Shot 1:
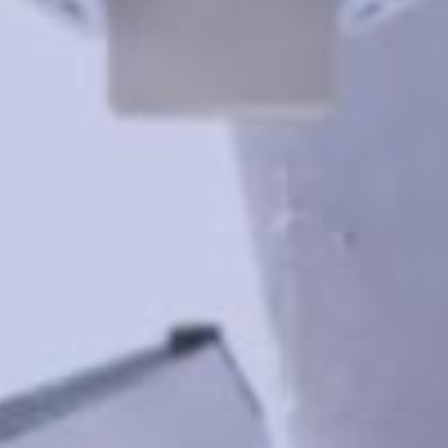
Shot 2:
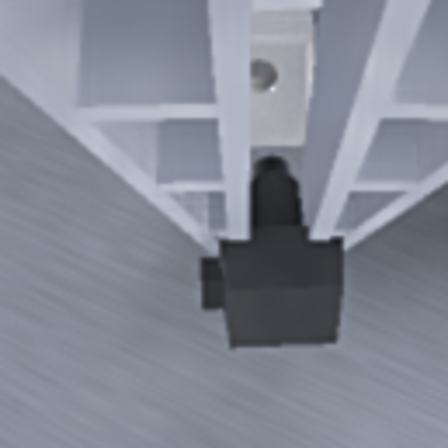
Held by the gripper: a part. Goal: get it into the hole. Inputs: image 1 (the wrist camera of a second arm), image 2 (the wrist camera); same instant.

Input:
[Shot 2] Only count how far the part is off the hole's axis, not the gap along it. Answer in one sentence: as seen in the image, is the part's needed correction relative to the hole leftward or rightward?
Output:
Its needed correction is leftward.
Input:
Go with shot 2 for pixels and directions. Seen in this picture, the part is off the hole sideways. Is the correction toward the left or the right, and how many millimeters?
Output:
Toward the left, 1 mm
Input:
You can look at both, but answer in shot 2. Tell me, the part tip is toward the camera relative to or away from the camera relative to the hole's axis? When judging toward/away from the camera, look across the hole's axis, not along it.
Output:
Away
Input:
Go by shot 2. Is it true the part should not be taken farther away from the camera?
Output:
Yes
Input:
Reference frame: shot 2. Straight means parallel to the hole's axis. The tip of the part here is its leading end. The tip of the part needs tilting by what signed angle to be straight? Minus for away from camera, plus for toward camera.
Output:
-2°
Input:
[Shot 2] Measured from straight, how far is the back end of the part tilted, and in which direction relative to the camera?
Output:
2°, away from the camera
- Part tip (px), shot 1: (194, 327)
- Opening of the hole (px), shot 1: (180, 118)
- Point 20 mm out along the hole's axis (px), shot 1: (180, 257)
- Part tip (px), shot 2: (271, 169)
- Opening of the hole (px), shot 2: (258, 76)
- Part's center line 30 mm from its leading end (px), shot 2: (282, 287)
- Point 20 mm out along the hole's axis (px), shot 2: (261, 130)
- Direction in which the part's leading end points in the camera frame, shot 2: [-0.06, -0.76, 0.65]
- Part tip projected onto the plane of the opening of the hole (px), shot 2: (264, 84)
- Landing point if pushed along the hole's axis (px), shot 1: (195, 117)
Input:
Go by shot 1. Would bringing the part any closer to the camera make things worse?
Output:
Yes
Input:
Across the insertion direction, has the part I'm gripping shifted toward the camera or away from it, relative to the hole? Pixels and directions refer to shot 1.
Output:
It has shifted toward the camera.
